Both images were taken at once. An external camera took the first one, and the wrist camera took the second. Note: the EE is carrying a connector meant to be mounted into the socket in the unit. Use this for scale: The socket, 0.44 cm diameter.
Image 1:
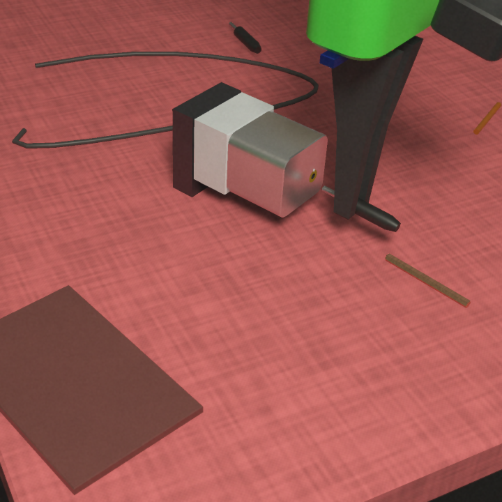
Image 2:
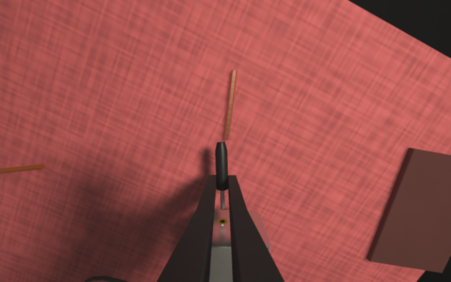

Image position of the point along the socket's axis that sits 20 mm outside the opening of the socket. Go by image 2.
[222, 199]
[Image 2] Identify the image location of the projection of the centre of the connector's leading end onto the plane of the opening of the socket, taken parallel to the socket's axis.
[222, 217]
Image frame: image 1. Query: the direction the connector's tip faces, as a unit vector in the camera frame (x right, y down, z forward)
[-0.80, -0.46, 0.38]
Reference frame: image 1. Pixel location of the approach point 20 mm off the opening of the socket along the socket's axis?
[337, 187]
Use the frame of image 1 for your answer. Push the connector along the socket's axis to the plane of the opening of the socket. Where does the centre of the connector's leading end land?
[312, 182]
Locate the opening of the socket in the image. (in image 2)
[222, 221]
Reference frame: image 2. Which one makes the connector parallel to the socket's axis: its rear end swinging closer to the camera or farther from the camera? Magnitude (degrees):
closer, 5°
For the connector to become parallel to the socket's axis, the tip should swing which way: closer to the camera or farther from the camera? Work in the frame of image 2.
farther
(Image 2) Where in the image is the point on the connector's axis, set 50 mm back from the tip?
[221, 151]
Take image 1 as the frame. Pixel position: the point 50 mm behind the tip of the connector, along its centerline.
[387, 221]
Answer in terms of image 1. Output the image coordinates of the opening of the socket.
[313, 176]
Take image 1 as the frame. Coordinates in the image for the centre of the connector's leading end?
[323, 187]
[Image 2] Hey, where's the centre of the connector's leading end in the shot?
[222, 208]
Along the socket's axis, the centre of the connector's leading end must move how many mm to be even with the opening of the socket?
9 mm
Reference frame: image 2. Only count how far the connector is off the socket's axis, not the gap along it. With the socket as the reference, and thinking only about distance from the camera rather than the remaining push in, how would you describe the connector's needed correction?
Closer to the camera
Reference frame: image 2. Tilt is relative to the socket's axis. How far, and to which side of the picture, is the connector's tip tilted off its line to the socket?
3° to the right
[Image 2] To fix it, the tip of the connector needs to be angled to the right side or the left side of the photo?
It needs to be angled to the left side.
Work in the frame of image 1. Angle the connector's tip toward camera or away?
away
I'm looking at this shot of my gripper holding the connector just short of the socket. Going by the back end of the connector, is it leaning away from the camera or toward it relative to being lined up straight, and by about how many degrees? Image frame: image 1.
Away from the camera, 5°
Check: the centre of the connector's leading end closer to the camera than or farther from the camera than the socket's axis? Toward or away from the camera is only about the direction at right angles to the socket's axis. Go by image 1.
farther
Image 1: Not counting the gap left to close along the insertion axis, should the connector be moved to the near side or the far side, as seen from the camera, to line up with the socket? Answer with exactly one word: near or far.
near
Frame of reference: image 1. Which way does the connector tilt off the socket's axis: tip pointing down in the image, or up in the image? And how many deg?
up, 2°
